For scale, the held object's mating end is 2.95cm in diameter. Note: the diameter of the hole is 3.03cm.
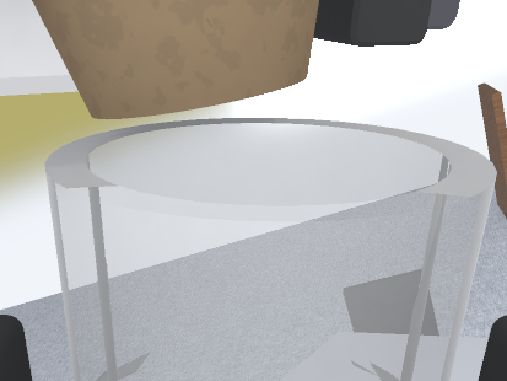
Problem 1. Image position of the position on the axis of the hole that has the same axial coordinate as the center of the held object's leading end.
(266, 124)

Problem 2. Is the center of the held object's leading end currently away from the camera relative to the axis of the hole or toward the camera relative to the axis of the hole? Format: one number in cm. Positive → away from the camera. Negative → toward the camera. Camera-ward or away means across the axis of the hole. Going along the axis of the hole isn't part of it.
+1.75

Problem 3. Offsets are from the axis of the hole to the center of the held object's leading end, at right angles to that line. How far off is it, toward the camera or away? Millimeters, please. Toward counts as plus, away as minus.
-17.5 mm

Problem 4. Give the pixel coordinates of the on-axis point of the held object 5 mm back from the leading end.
(189, 43)

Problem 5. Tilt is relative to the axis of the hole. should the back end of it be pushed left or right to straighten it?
right

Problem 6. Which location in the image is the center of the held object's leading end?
(198, 95)

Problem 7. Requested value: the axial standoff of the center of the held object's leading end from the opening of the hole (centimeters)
0.24 cm

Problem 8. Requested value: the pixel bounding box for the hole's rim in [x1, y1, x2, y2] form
[86, 123, 451, 205]

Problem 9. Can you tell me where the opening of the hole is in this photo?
(265, 154)

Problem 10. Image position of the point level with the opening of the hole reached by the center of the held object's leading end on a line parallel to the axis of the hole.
(198, 118)

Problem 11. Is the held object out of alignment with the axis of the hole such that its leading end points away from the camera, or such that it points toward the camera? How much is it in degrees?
Toward, 1.4°
